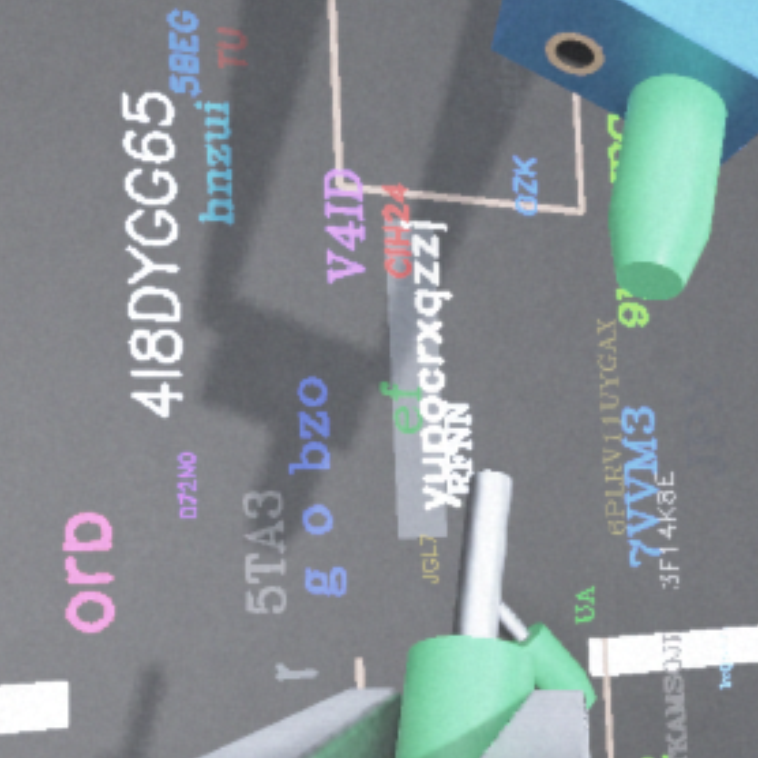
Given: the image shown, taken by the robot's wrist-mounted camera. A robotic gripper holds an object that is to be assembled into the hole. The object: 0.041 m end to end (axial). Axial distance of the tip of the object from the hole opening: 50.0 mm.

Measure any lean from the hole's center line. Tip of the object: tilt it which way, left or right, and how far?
5.0° to the right
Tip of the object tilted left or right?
Left
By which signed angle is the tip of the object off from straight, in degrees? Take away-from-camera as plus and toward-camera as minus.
+2.8°
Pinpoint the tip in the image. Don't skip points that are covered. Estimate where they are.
(491, 475)
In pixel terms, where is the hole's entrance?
(574, 53)
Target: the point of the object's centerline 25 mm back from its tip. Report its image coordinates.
(464, 736)
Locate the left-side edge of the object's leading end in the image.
(476, 473)
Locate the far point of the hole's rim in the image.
(572, 66)
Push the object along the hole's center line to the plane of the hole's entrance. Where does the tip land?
(575, 60)
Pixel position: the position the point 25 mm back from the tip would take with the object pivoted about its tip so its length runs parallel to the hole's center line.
(438, 737)
